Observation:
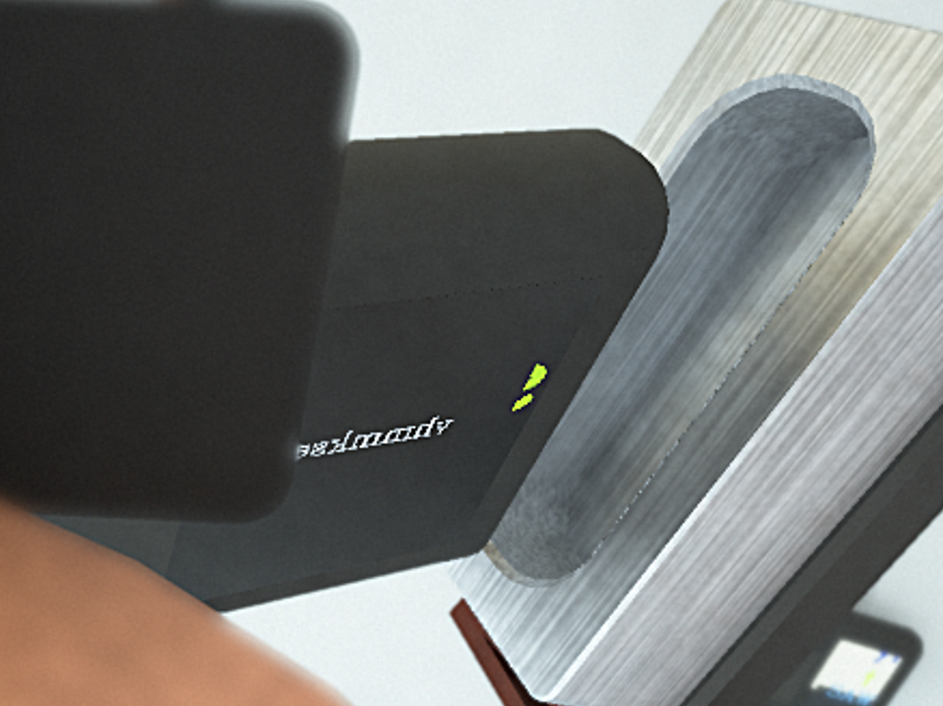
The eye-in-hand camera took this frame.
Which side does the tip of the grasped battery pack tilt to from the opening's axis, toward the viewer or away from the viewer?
away

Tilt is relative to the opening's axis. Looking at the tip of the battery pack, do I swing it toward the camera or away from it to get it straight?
Toward

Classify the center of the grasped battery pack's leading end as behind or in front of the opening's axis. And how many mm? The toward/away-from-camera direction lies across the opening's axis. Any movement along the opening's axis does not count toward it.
3.4 mm behind

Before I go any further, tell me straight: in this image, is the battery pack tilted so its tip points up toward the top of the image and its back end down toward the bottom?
Yes

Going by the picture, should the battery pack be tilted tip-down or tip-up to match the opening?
tip-down

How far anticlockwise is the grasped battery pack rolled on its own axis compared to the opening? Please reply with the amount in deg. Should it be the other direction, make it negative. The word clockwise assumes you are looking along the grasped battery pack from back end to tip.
-10.0

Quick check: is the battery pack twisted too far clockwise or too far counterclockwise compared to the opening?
clockwise
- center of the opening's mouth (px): (635,346)
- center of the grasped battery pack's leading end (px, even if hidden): (516,365)
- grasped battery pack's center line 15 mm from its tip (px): (390,385)
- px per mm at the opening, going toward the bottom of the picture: 10.4
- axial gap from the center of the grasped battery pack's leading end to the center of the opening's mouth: 9.5 mm
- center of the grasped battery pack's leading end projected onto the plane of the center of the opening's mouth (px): (588,389)
